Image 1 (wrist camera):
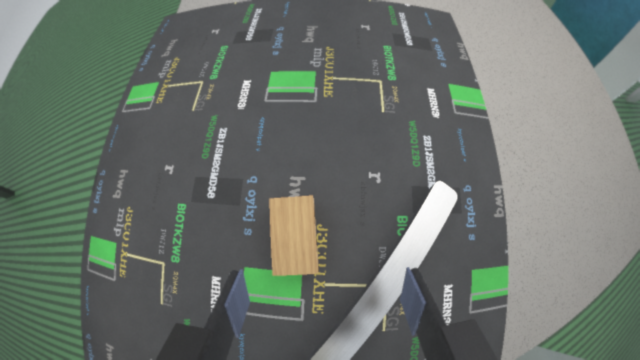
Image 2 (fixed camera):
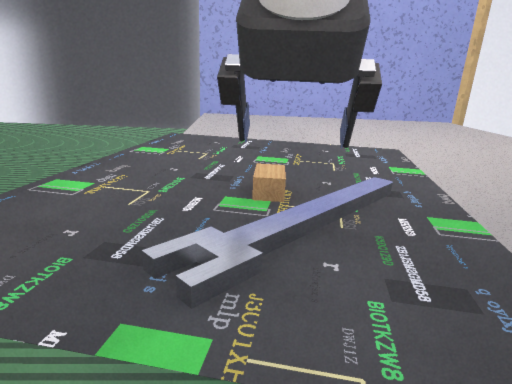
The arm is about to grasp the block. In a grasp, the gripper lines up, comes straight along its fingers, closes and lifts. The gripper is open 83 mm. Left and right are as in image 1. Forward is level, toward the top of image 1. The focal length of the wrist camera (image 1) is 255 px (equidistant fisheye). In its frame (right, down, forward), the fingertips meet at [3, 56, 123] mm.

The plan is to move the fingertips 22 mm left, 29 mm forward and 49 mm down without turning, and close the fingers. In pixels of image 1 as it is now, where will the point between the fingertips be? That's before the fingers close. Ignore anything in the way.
[293, 240]

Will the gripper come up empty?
No
